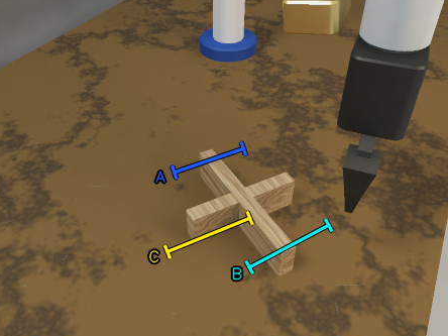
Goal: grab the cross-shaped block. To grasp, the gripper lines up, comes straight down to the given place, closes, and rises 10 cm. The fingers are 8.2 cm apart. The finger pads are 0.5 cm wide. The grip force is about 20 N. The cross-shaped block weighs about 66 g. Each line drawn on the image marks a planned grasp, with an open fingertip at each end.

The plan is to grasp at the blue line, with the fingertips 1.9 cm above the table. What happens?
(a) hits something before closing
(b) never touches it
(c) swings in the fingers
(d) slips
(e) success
e
